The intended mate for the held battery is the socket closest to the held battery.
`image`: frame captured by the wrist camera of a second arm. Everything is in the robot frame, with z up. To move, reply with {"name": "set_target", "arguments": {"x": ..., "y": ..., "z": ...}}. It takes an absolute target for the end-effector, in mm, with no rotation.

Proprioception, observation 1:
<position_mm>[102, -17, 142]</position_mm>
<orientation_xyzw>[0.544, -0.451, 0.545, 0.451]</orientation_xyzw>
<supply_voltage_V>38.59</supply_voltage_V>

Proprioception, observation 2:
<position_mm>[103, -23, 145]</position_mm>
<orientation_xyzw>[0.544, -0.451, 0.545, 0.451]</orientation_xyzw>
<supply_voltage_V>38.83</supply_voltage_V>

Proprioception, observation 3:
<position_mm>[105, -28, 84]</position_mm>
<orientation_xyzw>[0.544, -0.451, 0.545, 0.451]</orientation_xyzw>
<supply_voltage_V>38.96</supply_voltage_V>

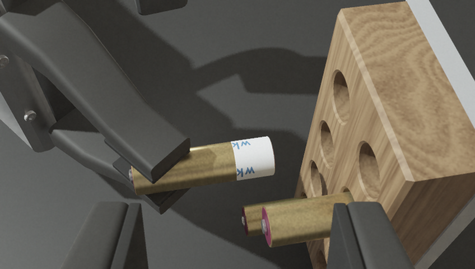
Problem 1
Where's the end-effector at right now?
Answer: [105, -28, 84]
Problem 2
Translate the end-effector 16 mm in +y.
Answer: {"name": "set_target", "arguments": {"x": 105, "y": -12, "z": 84}}
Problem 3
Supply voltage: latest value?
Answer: 38.96 V
